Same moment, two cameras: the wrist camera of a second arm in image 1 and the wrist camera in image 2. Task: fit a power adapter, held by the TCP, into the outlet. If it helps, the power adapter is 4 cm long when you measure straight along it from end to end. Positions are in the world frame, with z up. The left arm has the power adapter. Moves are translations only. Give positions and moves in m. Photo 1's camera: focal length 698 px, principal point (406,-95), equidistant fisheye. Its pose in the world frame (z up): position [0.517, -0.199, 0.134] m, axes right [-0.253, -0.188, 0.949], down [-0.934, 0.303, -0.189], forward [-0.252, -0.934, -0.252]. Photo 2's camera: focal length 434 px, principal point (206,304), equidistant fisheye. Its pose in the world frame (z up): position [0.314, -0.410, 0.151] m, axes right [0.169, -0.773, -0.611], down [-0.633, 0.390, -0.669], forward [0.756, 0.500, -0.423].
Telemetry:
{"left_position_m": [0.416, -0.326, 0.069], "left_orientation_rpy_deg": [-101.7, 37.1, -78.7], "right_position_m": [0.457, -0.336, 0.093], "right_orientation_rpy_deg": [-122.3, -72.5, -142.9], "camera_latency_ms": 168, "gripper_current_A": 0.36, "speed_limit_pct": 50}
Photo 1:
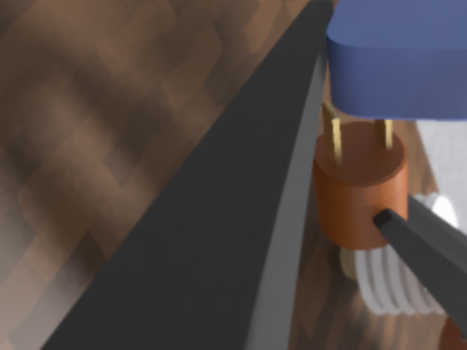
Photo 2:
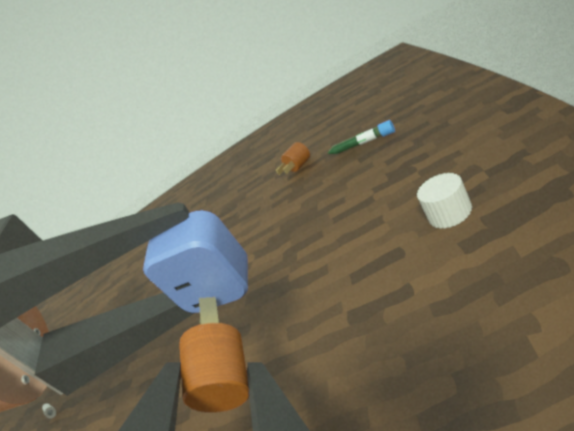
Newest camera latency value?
168 ms
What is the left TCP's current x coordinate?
0.416
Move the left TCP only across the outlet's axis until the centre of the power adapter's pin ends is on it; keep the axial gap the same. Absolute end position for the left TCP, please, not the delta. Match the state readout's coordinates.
[0.414, -0.324, 0.076]
